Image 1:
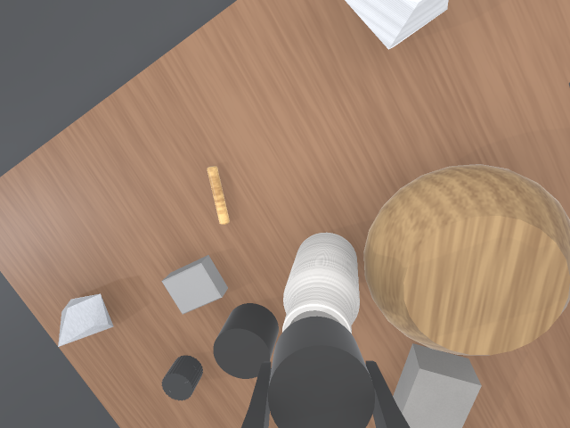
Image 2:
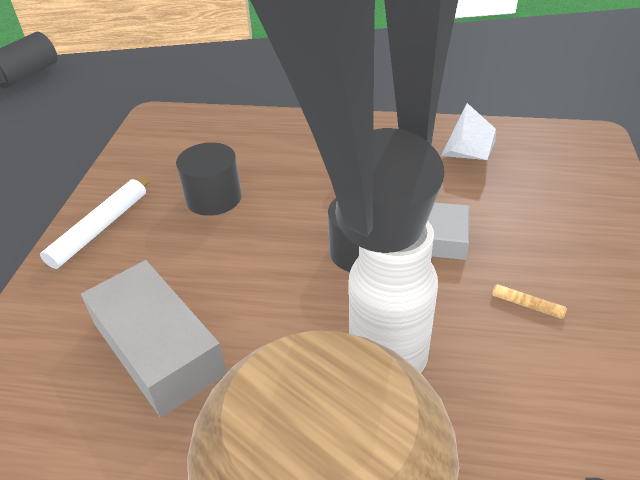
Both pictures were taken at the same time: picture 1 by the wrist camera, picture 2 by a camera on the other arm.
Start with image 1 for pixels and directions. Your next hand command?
Swing the grasped cap's rear end 5.9° left and 14.5° away from the camera, pivoting on its leading end. Shift the grasped cap 1.0 mm left and 5.4 mm toward the camera. Then push it straight on.
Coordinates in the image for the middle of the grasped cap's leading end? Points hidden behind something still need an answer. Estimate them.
(316, 358)
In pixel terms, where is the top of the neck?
(316, 335)
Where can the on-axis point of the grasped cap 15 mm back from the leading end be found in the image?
(319, 382)
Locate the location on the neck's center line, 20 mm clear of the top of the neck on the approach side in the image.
(310, 379)
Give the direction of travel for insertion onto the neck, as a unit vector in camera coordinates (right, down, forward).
[0.16, -0.28, 0.95]
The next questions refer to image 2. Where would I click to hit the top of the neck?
(396, 230)
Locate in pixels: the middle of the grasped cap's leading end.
(380, 214)
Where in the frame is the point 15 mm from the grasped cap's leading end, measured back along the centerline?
(389, 183)
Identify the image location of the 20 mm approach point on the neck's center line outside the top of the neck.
(399, 177)
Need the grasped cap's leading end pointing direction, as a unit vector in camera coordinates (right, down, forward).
[-0.07, 0.54, 0.84]
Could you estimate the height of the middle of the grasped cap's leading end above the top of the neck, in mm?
4.0
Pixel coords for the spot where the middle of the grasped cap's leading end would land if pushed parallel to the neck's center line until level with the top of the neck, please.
(380, 224)
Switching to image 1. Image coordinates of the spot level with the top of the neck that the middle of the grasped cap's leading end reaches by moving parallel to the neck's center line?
(317, 350)
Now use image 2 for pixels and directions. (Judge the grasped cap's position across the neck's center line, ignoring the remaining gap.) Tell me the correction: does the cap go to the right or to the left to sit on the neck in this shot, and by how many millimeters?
To the right, 4.9 millimeters
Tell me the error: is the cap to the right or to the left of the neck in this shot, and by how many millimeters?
To the left, 4.9 millimeters
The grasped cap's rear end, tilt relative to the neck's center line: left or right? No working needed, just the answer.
Right
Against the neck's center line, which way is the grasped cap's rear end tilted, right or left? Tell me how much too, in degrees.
7.9° right
